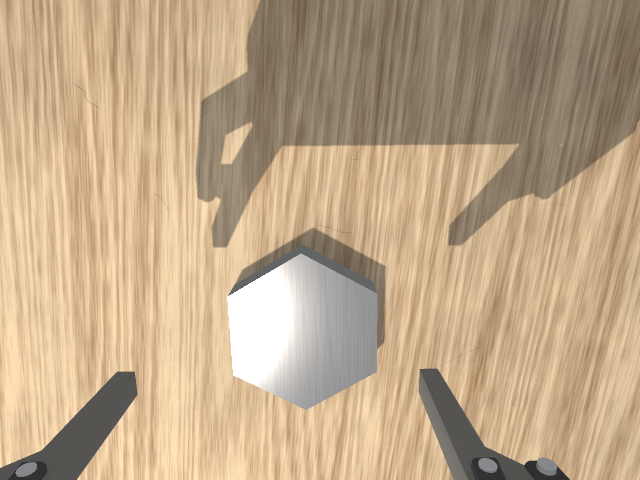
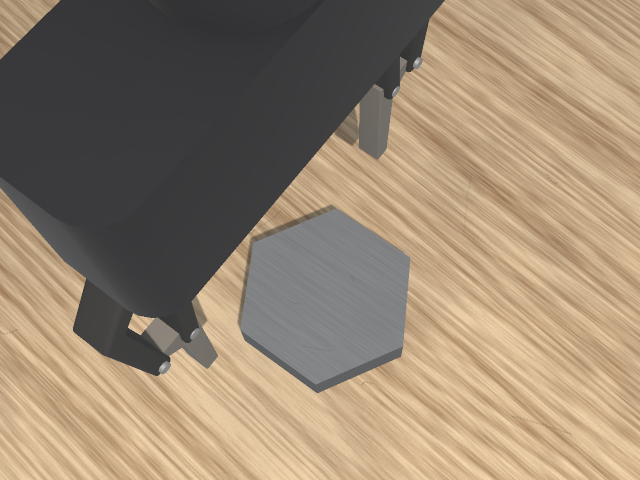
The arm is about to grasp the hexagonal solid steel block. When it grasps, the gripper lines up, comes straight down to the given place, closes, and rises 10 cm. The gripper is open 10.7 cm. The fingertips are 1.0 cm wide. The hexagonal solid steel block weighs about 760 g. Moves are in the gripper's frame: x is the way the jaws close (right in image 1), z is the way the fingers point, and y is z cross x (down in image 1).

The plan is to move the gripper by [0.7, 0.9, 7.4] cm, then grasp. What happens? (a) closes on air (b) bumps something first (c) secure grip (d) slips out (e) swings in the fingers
c

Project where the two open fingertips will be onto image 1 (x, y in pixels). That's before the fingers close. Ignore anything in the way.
[205, 324] and [399, 322]

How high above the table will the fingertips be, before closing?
0.6 cm

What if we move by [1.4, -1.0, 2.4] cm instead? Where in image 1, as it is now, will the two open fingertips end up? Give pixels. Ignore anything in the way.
[189, 331] and [439, 329]

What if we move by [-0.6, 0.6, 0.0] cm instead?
[122, 398] and [402, 395]

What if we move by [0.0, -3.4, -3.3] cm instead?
[76, 339] and [450, 336]

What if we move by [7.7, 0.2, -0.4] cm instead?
[341, 391] and [629, 388]
